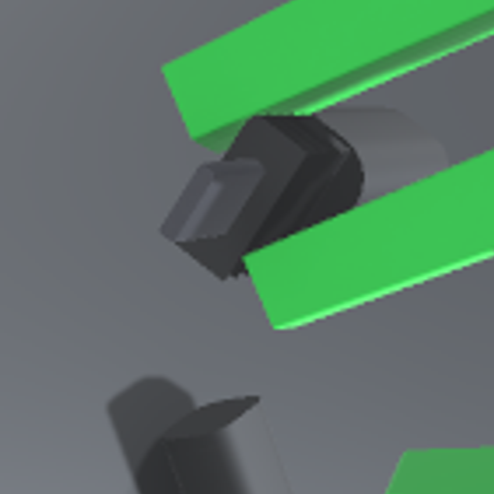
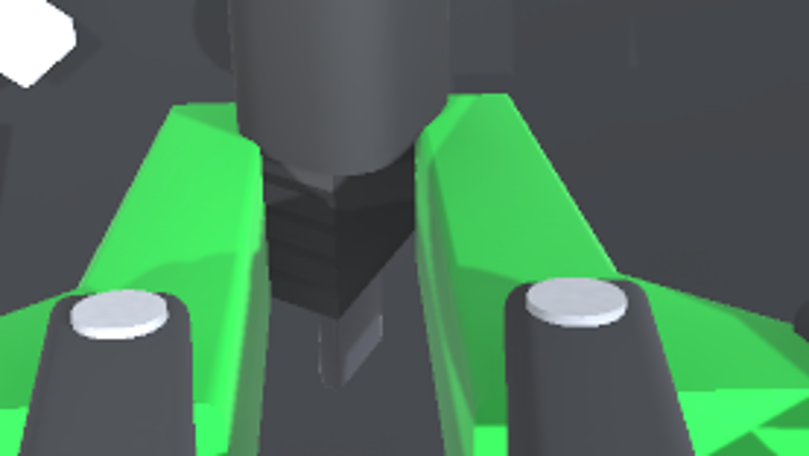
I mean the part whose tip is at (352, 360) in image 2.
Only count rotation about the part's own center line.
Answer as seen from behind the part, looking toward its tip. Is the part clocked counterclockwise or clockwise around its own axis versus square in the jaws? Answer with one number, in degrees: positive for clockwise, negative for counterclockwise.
30
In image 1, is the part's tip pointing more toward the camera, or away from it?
Toward
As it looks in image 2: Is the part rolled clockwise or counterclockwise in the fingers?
Clockwise
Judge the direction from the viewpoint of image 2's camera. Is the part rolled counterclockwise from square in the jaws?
No
